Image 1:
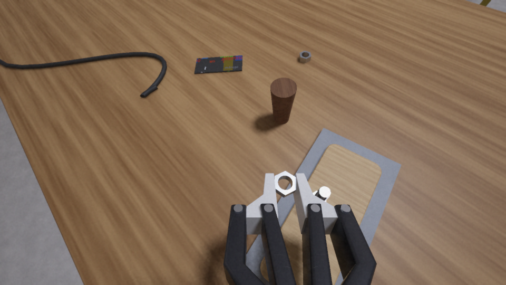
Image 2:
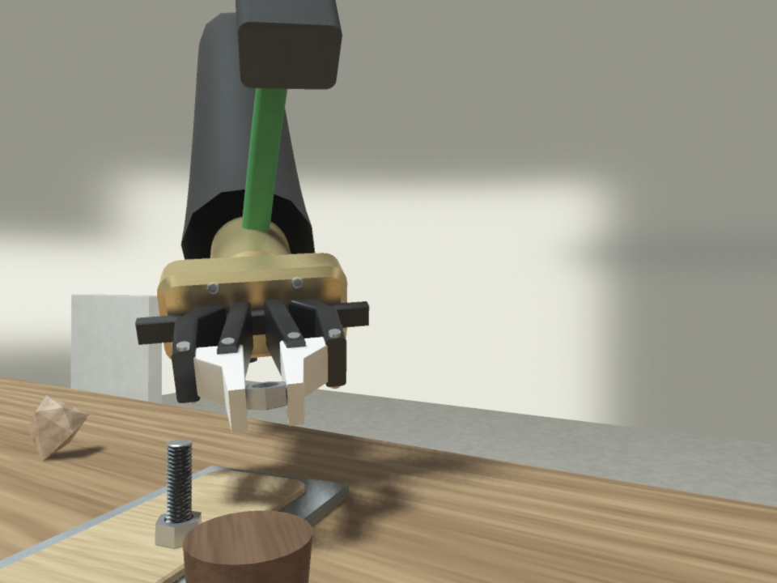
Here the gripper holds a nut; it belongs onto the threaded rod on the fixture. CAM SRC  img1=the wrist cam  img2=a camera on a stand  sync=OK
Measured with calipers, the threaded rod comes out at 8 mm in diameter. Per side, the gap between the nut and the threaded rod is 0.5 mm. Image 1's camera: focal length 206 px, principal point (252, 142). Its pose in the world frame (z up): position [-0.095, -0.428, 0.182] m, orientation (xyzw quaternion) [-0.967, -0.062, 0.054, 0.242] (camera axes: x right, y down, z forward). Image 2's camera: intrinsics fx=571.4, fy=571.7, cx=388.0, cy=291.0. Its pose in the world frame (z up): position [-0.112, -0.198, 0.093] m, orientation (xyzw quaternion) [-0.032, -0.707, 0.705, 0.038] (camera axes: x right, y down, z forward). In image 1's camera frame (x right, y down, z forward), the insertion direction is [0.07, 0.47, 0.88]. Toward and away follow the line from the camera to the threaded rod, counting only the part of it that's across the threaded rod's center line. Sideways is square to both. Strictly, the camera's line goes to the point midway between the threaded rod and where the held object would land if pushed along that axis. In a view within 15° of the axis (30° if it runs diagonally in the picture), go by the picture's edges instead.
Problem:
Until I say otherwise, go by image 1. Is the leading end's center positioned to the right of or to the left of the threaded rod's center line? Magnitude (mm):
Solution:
24 mm left
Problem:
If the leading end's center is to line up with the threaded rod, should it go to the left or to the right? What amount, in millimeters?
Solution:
24 mm right
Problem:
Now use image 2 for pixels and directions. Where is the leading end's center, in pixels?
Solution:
(267, 405)
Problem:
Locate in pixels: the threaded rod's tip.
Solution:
(179, 442)
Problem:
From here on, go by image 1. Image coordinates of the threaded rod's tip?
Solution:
(324, 191)
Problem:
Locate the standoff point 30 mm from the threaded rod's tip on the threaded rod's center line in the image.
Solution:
(338, 176)
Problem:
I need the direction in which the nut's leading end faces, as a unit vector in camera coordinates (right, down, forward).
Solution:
[0.00, 0.47, 0.88]
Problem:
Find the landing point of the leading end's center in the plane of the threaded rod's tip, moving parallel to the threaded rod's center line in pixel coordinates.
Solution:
(282, 190)
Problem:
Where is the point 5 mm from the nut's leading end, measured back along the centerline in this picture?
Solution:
(284, 183)
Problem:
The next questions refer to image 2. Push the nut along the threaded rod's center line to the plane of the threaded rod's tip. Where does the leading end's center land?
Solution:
(266, 438)
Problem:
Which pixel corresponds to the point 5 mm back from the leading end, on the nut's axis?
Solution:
(266, 390)
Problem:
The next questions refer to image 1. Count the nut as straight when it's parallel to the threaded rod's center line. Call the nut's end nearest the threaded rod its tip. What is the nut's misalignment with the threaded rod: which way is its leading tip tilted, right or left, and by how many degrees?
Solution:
Left, 4 degrees
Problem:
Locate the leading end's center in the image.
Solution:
(283, 185)
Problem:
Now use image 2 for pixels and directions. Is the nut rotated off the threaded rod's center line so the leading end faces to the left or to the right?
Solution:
right
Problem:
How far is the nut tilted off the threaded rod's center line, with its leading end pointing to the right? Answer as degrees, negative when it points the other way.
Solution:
+4
